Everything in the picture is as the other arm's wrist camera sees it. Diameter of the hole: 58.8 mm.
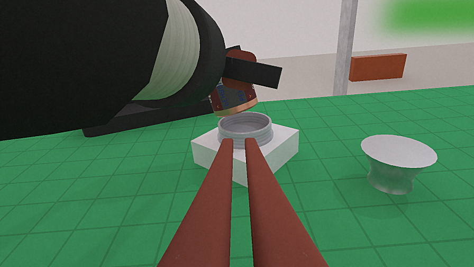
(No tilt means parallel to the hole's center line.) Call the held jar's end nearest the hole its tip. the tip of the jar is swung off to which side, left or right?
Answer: right
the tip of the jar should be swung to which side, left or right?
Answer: left
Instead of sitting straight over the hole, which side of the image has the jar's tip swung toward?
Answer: Right
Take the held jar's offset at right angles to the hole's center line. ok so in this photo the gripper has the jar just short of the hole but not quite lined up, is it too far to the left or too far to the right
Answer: too far to the left
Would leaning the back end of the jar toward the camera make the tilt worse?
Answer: No
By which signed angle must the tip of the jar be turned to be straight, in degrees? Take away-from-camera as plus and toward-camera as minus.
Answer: +11°
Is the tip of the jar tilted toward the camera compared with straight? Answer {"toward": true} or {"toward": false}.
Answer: {"toward": true}
